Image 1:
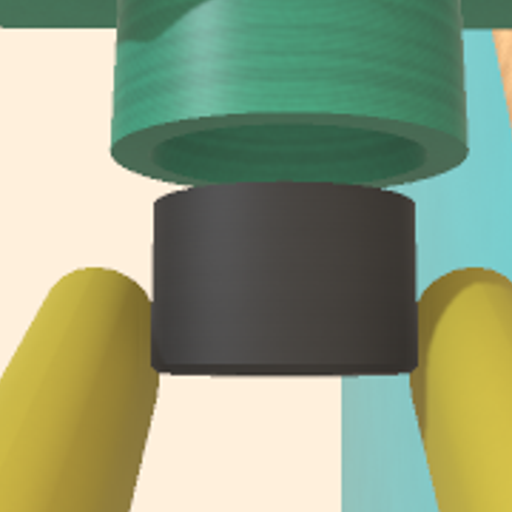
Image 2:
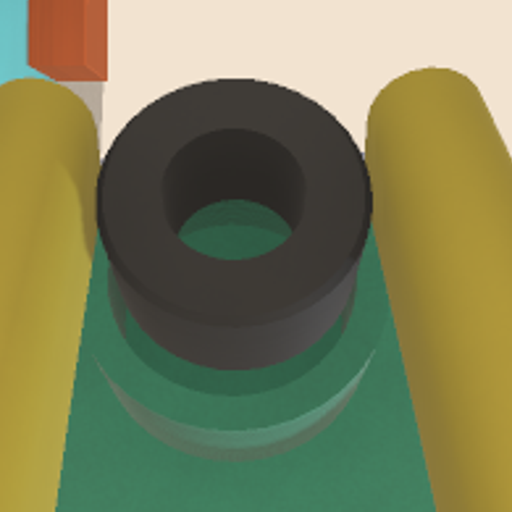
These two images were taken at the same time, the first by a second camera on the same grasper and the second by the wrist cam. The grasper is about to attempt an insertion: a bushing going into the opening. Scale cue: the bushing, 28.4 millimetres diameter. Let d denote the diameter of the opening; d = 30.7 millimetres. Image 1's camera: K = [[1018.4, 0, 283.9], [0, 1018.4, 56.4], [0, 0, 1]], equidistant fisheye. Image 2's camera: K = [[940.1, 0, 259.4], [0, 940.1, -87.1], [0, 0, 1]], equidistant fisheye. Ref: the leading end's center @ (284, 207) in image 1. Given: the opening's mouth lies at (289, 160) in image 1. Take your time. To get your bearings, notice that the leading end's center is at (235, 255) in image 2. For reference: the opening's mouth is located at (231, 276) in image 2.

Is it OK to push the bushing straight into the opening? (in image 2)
Yes. It's lined up and straight, so push it straight in.
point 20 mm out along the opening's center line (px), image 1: (289, 342)
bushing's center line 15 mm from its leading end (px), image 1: (284, 344)
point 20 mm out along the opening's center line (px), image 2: (229, 212)
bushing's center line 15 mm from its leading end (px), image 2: (234, 205)
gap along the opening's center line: 5.2 mm
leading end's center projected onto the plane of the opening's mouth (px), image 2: (235, 270)
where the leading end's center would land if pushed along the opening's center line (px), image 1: (284, 161)
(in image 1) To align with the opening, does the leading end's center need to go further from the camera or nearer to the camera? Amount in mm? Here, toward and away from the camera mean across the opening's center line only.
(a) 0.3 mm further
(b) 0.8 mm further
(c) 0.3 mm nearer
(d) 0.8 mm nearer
d
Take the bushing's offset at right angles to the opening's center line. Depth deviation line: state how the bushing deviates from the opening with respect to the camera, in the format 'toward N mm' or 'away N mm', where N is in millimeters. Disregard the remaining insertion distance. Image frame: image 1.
away 0.8 mm
